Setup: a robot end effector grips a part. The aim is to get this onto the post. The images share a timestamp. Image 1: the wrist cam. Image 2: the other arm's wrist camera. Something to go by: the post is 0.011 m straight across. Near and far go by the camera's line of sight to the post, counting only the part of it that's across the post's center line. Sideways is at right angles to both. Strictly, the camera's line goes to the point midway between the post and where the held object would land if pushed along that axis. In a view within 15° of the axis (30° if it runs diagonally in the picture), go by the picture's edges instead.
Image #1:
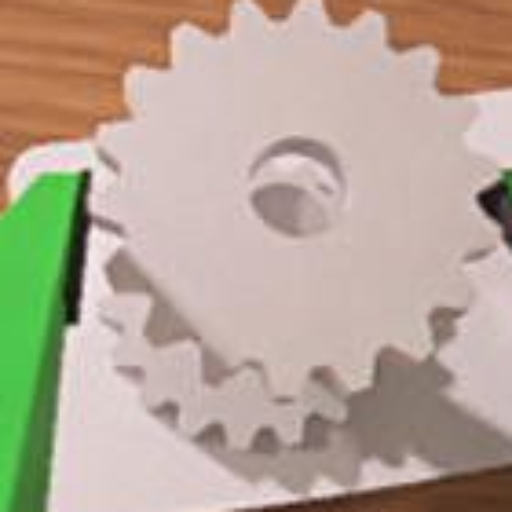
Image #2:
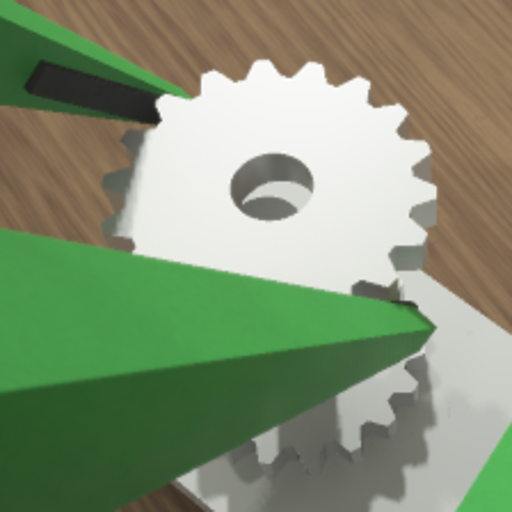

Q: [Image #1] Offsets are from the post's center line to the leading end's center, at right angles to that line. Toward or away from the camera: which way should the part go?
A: Toward the camera

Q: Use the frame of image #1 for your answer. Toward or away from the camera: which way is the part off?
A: Away from the camera
